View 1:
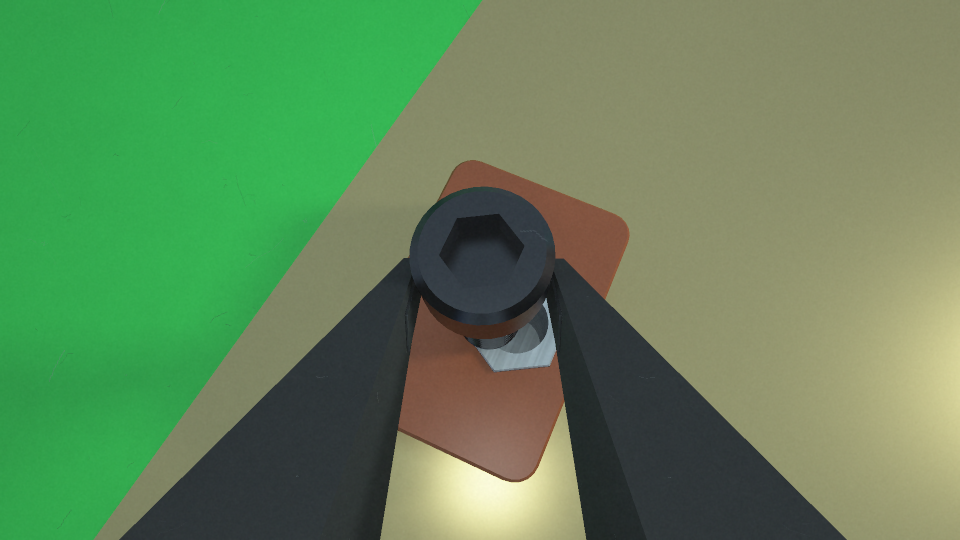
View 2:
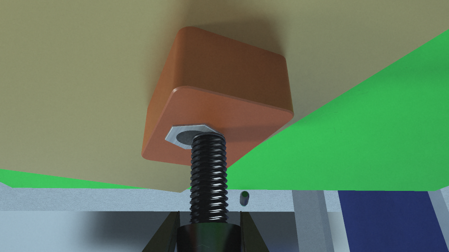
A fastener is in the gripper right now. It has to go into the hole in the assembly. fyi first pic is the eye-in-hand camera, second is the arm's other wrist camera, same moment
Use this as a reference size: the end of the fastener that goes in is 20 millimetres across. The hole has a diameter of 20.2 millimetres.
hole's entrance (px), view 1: [516, 321]
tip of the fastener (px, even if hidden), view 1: [489, 319]
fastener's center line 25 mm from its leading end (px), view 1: [487, 299]
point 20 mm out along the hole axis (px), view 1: [518, 304]
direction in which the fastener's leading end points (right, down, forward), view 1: [0.04, 0.29, 0.96]
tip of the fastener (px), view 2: [208, 139]
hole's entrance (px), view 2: [193, 138]
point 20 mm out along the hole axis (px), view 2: [192, 171]
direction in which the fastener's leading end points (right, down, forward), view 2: [-0.03, -0.87, 0.50]
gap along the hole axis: 0.5 mm
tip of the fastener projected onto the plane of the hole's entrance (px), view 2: [208, 138]
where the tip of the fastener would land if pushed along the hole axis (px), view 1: [489, 319]
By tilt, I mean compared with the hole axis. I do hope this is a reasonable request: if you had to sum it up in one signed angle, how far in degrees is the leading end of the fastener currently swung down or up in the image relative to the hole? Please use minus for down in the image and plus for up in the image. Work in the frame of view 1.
+1.8°
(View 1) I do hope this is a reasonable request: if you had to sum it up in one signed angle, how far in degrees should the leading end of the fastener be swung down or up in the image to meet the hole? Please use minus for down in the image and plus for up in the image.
-1.8°
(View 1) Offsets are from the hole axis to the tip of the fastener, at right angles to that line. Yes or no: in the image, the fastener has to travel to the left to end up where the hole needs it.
No
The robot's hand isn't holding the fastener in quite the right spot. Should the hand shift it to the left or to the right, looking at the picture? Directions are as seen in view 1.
It should shift it to the right.
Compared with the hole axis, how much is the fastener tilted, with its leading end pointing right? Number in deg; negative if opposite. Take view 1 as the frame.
1.2
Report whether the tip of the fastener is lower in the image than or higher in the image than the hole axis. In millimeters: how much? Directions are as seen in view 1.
0.6 mm higher
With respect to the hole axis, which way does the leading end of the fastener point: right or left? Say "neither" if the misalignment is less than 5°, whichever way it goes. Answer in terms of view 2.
neither
